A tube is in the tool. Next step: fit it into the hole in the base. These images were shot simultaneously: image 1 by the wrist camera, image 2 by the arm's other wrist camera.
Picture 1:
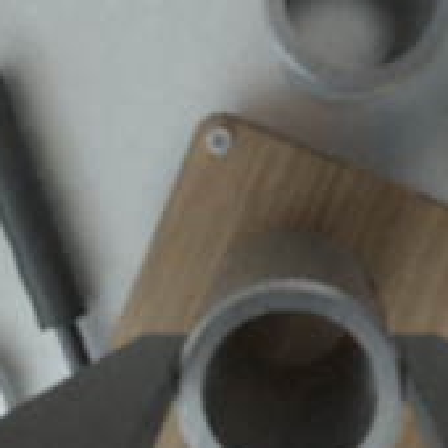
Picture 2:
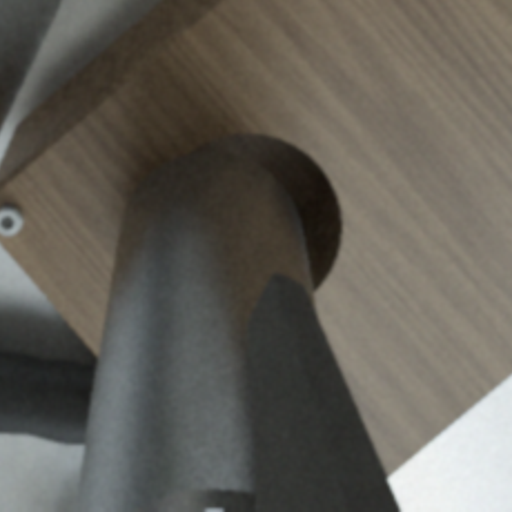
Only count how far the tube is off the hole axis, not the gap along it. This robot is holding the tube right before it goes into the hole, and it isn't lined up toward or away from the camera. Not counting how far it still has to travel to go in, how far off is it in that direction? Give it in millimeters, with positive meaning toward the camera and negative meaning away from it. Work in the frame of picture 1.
+5.8 mm

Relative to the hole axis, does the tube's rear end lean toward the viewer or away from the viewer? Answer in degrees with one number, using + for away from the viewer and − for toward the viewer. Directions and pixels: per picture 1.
0
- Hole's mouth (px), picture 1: [307, 330]
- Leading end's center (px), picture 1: [289, 306]
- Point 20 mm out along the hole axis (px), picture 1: [310, 362]
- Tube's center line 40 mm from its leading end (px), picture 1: [289, 377]
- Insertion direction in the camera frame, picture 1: [0.00, -0.13, 0.99]
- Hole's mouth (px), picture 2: [248, 226]
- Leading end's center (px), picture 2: [210, 242]
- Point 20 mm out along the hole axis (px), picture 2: [257, 341]
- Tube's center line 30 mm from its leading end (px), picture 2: [213, 450]
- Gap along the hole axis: 2.6 mm
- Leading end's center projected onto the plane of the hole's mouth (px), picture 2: [210, 230]
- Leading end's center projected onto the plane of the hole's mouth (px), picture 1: [289, 303]
